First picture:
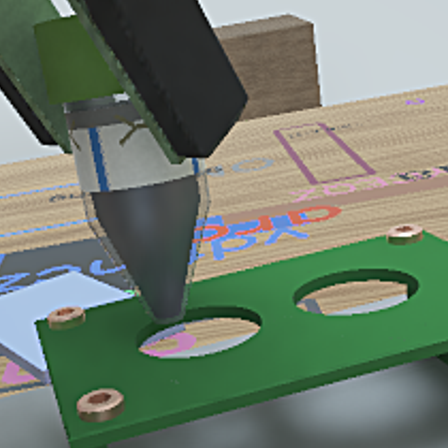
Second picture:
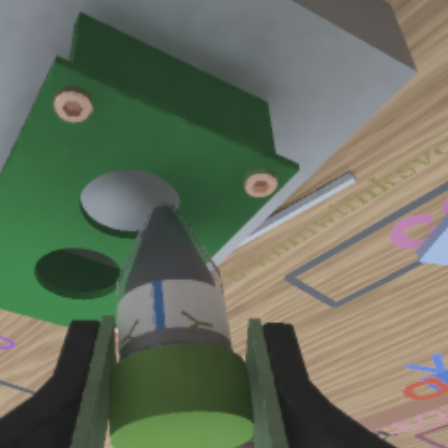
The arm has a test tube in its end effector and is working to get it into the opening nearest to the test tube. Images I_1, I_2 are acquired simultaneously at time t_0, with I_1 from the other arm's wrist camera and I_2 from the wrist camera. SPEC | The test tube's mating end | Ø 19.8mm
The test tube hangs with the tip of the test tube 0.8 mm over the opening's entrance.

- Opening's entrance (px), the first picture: (198, 330)
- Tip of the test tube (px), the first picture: (168, 319)
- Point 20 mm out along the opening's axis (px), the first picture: (176, 208)
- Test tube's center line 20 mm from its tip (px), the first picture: (146, 197)
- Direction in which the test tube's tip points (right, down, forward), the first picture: [0.16, 0.92, 0.35]
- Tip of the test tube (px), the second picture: (162, 208)
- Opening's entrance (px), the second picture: (130, 206)
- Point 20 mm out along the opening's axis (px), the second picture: (127, 287)
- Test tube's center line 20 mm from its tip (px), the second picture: (170, 293)
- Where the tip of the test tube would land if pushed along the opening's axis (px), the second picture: (162, 205)
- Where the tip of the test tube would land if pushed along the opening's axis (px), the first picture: (169, 324)
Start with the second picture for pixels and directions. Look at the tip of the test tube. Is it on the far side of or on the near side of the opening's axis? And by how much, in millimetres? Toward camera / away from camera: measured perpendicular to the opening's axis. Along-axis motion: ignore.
Near side, 1 mm
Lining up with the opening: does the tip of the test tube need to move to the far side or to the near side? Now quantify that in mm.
Far side, 1 mm
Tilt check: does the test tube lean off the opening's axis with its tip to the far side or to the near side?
Near side
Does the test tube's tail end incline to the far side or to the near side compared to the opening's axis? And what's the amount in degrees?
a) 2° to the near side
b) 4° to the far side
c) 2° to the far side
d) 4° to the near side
b
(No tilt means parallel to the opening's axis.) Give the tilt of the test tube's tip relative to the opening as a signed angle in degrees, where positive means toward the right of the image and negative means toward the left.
-4°
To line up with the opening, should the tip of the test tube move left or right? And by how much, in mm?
Left, 7 mm
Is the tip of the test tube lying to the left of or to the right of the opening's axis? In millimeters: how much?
Right, 7 mm
